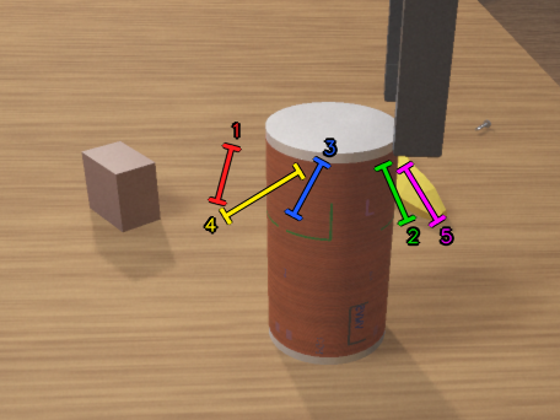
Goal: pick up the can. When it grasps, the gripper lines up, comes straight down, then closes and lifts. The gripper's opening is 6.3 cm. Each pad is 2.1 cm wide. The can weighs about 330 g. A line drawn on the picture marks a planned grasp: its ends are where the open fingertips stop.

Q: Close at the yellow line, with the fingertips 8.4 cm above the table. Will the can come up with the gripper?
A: No
